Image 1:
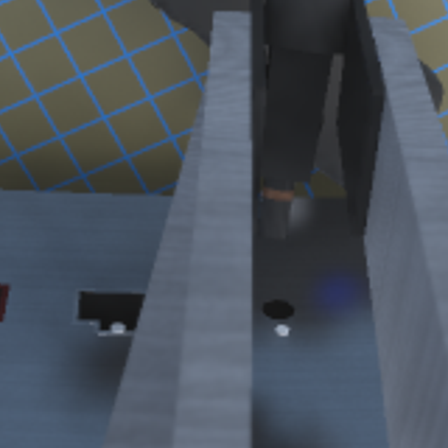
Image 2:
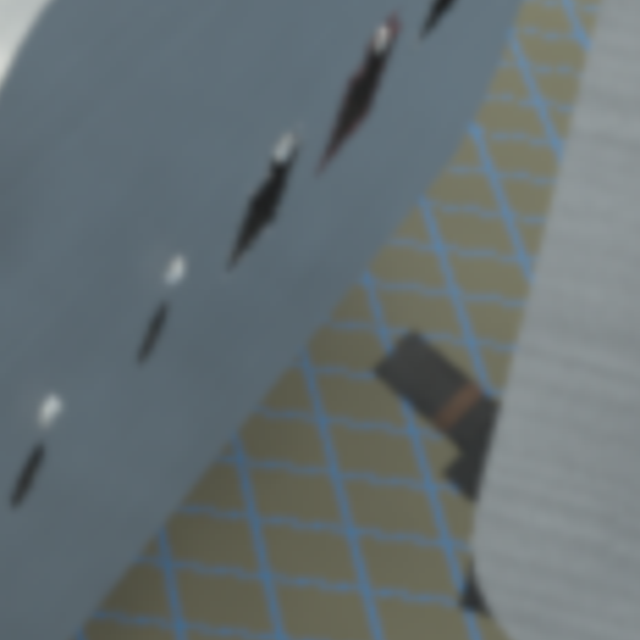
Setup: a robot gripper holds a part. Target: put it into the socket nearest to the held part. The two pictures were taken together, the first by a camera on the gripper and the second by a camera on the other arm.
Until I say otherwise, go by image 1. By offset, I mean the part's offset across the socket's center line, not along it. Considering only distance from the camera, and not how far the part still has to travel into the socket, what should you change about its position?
Move it farther from the camera
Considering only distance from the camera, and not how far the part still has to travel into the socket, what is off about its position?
It is too close to the camera
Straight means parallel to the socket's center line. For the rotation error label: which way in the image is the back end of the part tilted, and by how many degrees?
Right, 3°
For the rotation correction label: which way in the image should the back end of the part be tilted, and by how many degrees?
Left, 3°
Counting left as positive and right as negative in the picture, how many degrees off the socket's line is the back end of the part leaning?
-3°
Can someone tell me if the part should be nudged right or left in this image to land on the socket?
It should be nudged right.
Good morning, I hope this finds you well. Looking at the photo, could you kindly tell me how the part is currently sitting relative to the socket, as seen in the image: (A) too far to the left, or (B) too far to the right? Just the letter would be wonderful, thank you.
A
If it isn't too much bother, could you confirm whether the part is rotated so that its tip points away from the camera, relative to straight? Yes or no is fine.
No
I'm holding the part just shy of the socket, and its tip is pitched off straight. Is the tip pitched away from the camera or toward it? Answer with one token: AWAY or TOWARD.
TOWARD
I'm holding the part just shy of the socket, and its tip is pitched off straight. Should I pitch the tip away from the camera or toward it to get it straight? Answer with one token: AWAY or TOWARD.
AWAY
